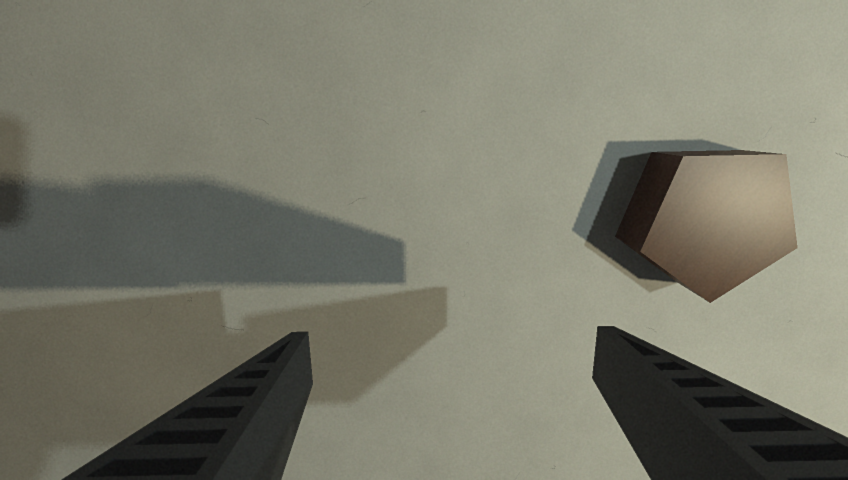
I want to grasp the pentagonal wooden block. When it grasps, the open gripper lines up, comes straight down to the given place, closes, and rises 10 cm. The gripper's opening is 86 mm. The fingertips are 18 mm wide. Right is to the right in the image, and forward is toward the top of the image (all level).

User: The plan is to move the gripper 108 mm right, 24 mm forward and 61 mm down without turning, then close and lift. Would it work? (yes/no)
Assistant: yes

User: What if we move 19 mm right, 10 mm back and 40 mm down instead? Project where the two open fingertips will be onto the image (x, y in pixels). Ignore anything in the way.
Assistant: [384, 327] and [599, 323]

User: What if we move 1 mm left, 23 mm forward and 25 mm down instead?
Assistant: [319, 258] and [570, 254]
